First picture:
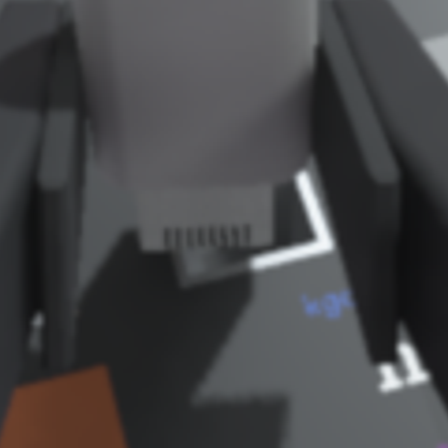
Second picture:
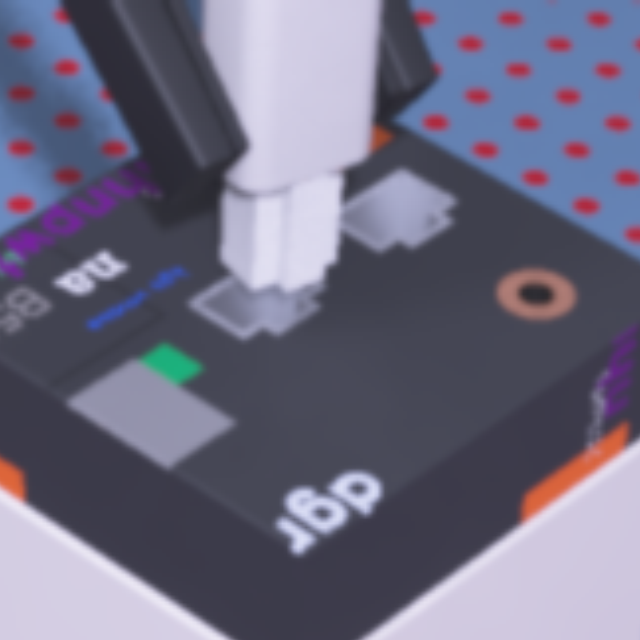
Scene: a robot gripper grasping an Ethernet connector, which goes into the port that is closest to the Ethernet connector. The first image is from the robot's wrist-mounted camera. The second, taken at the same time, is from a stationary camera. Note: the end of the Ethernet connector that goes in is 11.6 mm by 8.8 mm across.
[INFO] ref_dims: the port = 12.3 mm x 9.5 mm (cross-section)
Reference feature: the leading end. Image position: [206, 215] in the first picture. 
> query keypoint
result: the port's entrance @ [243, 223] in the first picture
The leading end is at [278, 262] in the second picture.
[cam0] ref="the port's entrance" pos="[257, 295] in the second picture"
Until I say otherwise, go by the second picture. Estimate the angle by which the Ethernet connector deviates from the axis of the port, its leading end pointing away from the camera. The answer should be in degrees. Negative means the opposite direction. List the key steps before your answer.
Leading end at [278, 262]
30 mm back along its center line: [291, 35]
If it were straight, that would be at [285, 37]
The difference has a component of 2.3 px farther from the camera
At about 5.19 px/mm, that's 2.3 / 5.19 = 0.4 mm
Its top leans asin(0.4 / 30) = 1° that way, so its leading end points closer to the camera
Answer: -1
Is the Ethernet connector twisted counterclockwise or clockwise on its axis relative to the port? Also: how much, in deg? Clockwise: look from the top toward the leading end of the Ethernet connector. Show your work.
Across its leading end, its midline runs from [236, 276] to [319, 247]
Matched to the port, that would run from [244, 282] to [312, 242]
So it's rolled about 14° clockwise
Answer: 14° clockwise
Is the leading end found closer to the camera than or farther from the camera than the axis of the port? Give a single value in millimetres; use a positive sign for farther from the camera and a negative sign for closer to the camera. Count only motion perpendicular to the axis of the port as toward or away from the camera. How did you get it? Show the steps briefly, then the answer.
The second picture: leading end at [278, 262], port at [257, 295]
The first picture: leading end at [206, 215], port at [243, 223]
Let g be the gap along the axis, d the offset away from the second picture's camera, and s the offset to the right in the second picture
s ≈ 2.4 mm
In the second picture it looks 3.8 mm out along the axis: 0.8 g + 0.6 d = 3.8
In the first picture it looks 0.6 mm out along the axis: 0.49 g - 0.76 d + 0.44 s = 0.6
Solving: g = 2.9 mm, d = 2.5 mm
Answer: 2.5
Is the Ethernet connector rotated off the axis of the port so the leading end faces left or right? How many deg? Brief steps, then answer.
Leading end at [278, 262]
30 mm back along its center line: [291, 35]
If it were straight, that would be at [285, 37]
The difference has a component of 5.1 px right
At about 9.08 px/mm, that's 5.1 / 9.08 = 0.6 mm
Its top leans asin(0.6 / 30) = 1° that way, so its leading end points left
Answer: 1° left
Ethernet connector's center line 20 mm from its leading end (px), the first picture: [199, 90]
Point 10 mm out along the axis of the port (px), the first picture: [244, 165]
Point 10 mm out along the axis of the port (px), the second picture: [258, 223]
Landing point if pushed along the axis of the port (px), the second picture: [277, 282]
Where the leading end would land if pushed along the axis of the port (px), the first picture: [206, 231]
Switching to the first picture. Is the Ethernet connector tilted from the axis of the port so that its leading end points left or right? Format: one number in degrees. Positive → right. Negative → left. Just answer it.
1
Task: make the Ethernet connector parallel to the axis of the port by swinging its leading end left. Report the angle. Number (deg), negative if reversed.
1
